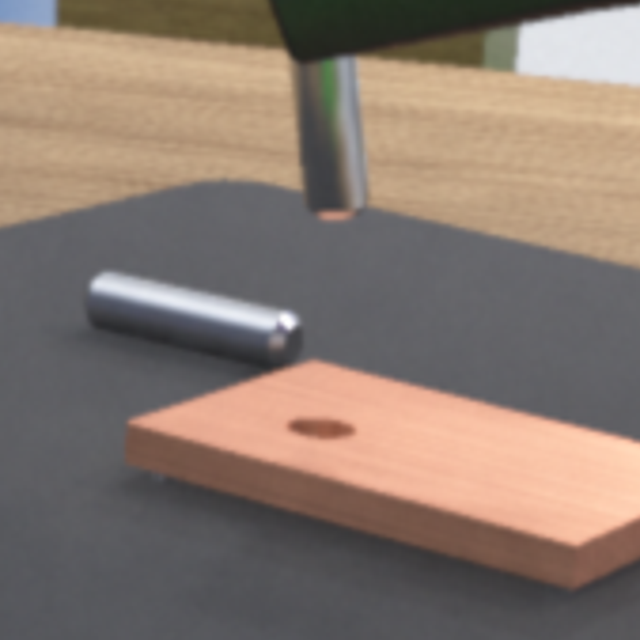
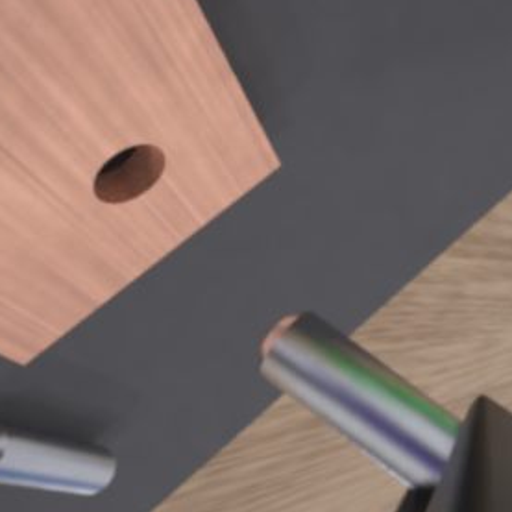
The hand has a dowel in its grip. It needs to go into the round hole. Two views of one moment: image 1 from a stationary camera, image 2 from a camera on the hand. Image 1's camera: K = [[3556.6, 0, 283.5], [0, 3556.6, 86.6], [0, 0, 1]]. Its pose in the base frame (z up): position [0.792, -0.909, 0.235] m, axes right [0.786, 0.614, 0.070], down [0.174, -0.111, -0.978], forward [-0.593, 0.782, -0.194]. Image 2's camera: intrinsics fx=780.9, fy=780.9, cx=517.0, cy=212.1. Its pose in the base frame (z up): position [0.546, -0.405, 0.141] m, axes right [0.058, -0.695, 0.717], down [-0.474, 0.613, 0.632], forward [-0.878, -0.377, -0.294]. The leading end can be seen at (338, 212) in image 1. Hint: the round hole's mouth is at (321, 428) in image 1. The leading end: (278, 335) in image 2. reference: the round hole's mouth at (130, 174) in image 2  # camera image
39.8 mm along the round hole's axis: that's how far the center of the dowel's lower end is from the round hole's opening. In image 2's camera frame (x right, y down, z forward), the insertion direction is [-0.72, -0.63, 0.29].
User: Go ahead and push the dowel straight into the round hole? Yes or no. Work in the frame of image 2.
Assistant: No. Tilt the dowel's tail end 10 degrees to the left and 5 degrees toward the viewer, pivoting on its leading end. Then slide it straight in.
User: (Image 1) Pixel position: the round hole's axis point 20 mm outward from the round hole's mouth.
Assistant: (329, 320)
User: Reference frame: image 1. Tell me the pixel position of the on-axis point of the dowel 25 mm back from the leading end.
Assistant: (324, 77)
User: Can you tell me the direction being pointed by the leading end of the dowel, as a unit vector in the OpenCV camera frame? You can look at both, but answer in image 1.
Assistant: [0.10, 0.95, 0.28]
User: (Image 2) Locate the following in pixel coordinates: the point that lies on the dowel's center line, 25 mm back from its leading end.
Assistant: (409, 433)
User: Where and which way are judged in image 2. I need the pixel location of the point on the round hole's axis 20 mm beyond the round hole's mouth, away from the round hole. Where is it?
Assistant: (201, 251)
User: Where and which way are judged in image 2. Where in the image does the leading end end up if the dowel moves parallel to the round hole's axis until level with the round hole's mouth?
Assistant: (129, 174)
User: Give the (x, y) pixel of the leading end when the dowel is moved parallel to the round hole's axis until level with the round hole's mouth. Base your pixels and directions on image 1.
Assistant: (322, 428)
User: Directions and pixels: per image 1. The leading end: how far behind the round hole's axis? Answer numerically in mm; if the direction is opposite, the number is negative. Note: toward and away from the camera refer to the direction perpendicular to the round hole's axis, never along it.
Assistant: 0.1
